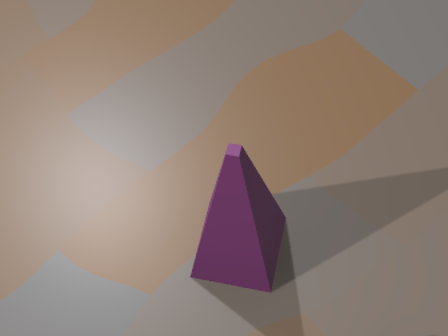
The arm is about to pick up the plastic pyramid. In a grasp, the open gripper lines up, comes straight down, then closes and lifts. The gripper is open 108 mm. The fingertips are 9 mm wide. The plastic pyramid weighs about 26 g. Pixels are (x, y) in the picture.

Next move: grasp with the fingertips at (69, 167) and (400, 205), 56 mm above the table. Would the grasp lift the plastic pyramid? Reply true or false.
true
